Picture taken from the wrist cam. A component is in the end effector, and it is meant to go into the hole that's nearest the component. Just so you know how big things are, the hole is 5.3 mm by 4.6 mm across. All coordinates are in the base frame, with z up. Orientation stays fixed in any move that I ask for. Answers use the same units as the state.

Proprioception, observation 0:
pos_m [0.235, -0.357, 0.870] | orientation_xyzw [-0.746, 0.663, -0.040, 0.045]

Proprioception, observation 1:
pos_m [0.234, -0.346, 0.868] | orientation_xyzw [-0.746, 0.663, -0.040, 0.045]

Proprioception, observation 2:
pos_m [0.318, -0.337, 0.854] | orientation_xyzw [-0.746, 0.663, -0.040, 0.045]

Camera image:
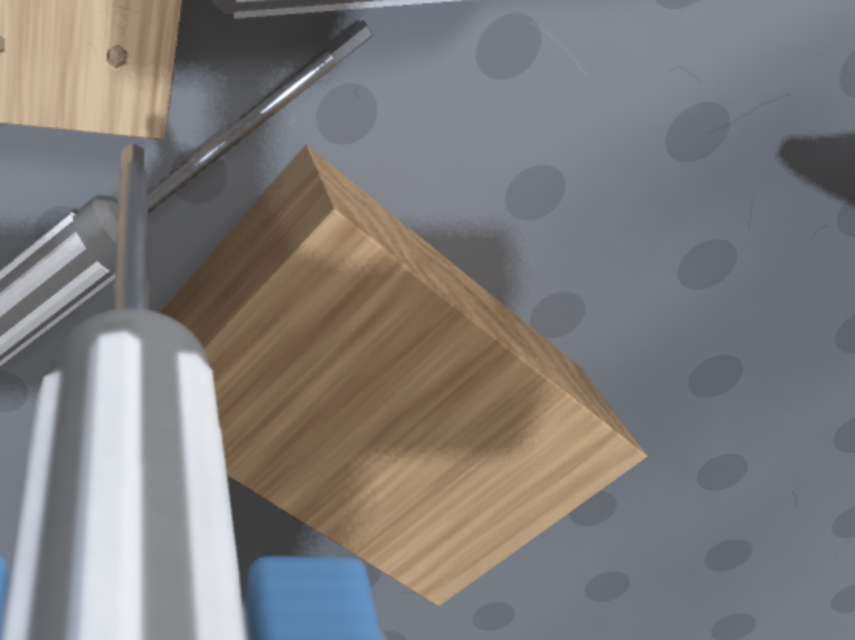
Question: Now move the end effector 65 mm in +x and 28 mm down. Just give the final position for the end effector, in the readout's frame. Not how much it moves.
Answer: [0.383, -0.337, 0.826]
